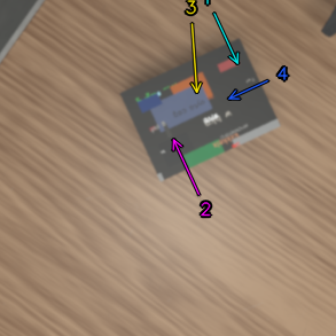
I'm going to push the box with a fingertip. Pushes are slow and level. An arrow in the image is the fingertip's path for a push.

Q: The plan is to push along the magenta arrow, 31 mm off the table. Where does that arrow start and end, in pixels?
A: From (199, 194) to (173, 139)

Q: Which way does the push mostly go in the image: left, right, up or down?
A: up

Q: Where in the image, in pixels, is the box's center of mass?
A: (198, 110)

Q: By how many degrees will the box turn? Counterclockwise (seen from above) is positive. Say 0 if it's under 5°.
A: -24
